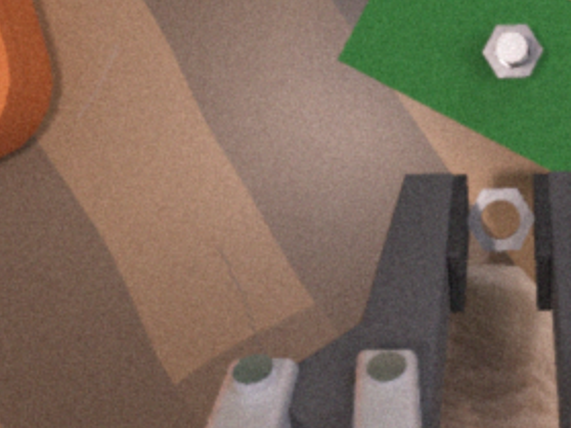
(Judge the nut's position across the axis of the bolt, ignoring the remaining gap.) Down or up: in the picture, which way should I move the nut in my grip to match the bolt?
up
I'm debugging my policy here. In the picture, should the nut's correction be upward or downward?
Upward
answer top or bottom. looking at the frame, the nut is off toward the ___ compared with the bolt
bottom
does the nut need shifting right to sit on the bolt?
yes
